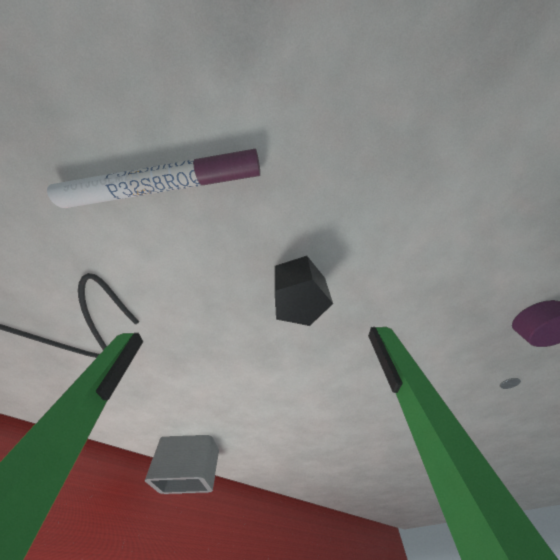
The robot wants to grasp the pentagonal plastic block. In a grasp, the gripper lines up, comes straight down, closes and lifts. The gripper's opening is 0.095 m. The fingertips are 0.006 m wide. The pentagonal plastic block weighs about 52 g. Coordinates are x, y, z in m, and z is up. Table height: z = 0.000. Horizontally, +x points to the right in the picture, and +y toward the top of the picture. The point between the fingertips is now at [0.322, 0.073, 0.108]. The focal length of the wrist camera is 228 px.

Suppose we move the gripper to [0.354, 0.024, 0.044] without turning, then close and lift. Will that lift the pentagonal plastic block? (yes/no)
no

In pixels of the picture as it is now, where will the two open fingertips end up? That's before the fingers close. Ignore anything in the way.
[245, 315] and [367, 312]

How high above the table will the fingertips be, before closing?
0.044 m
